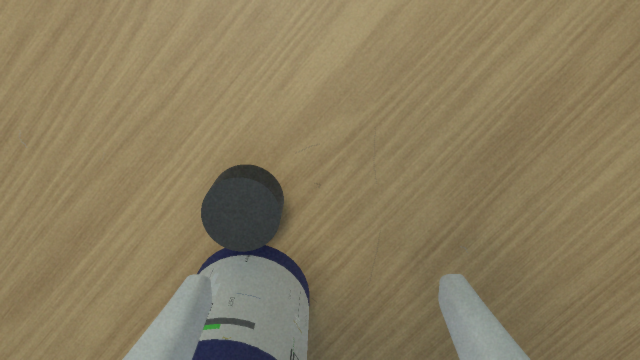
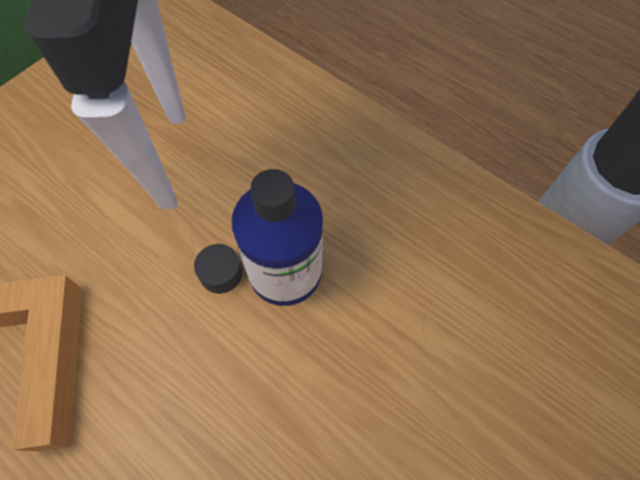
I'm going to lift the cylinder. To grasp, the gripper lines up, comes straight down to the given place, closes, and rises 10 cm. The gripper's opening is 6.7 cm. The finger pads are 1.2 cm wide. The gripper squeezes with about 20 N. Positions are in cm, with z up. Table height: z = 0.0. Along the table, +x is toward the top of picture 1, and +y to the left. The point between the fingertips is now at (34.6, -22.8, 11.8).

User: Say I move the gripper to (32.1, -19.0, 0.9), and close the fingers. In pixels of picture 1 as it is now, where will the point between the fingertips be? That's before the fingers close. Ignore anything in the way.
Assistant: (250, 224)

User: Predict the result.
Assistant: It's held firmly, and lifts cleanly.

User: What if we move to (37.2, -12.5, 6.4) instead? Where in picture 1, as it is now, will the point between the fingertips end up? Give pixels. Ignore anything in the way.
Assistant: (56, 154)

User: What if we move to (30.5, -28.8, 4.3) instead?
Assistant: (455, 285)

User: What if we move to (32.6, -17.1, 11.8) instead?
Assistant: (140, 346)
